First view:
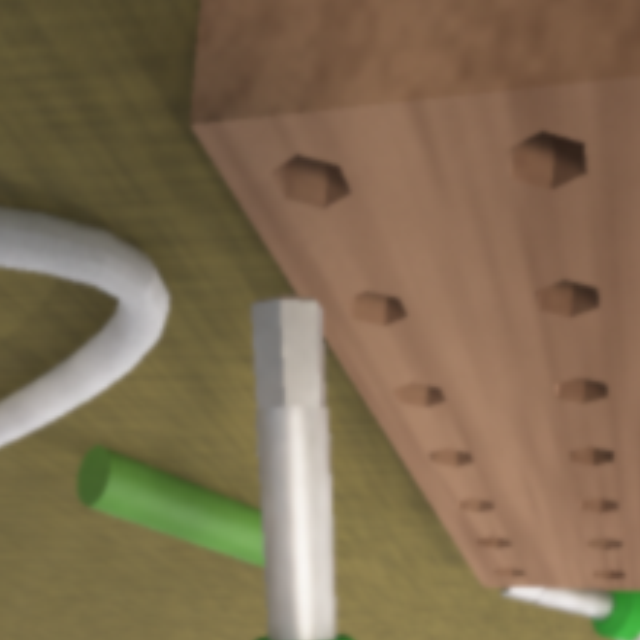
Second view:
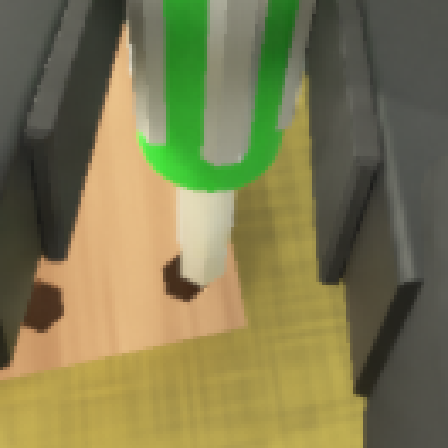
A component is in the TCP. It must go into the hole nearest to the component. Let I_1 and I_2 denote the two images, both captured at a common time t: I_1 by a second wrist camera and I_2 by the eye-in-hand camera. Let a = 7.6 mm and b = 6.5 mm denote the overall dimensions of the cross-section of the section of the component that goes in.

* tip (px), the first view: (287, 301)
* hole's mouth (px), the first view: (311, 182)
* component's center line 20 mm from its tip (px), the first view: (296, 511)
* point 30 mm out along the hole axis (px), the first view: (284, 485)
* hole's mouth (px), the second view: (185, 276)
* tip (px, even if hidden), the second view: (202, 263)
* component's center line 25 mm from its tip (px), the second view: (207, 178)
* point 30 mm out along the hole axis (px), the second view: (206, 255)
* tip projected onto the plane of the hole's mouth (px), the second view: (194, 270)
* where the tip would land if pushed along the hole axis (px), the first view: (297, 188)
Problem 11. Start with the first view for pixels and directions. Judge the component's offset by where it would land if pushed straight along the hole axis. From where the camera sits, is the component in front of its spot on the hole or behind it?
behind
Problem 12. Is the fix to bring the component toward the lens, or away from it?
Toward the lens, 1.3 mm.
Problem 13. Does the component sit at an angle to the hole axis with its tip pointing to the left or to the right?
left
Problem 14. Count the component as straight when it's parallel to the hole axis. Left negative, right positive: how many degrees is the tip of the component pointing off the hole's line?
-8.6°
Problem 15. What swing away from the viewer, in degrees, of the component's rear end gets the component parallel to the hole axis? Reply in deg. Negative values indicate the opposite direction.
-16.9
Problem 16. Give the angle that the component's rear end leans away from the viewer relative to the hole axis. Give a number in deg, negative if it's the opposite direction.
16.9
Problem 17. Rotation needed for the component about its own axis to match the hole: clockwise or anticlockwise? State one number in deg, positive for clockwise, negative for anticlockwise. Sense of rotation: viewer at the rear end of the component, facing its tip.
-10.3
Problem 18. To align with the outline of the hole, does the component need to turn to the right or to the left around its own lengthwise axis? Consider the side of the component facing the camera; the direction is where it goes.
left
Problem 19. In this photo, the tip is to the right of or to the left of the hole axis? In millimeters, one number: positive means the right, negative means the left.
-1.4
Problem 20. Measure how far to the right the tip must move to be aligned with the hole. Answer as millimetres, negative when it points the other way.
1.4
